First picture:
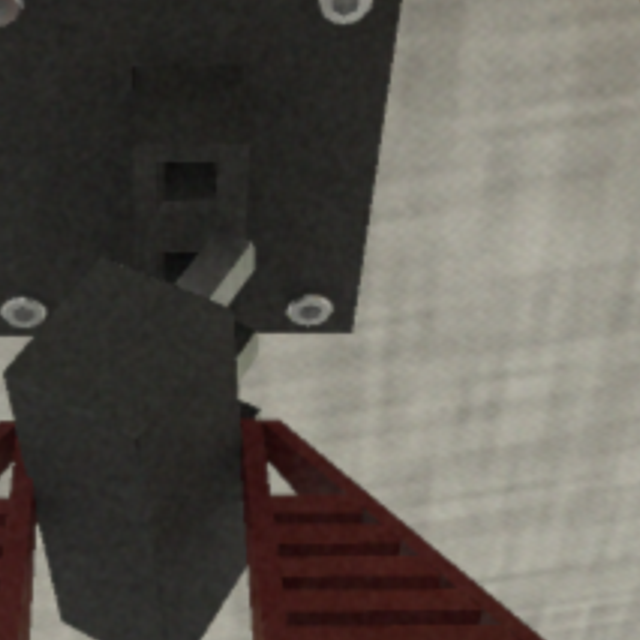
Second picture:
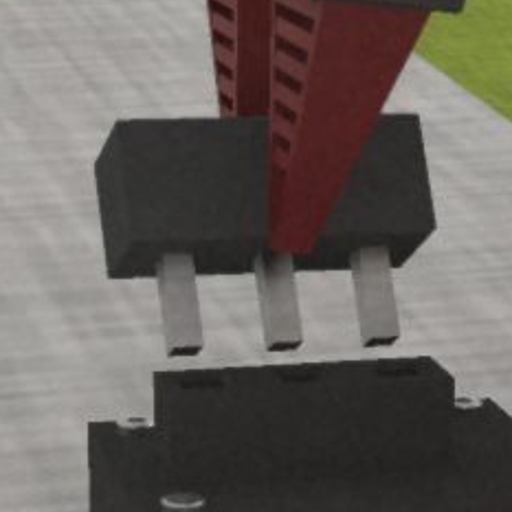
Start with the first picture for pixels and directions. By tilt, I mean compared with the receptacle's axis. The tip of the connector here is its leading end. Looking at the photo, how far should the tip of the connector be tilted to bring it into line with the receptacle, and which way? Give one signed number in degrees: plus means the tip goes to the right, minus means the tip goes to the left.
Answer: -32°

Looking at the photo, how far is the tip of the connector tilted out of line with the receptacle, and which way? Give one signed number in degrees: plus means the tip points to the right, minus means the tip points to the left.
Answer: 32°

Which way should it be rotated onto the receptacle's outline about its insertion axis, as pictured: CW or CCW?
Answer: CW

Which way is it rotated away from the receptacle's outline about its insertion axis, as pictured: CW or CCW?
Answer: CCW

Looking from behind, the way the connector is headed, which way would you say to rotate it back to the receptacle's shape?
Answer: Clockwise.

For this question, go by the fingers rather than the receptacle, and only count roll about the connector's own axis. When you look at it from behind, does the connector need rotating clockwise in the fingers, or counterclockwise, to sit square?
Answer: clockwise

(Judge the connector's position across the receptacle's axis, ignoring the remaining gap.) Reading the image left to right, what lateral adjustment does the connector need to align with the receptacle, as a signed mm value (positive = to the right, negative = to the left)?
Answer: -5 mm

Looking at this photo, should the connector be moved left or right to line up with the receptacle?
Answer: It should be moved left.

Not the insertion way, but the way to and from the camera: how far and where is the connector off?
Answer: 4 mm too far from the camera

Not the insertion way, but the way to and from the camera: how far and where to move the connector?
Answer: 4 mm closer to the camera

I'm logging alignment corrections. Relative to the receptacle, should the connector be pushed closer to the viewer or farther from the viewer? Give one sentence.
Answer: It should be pushed closer to the viewer.
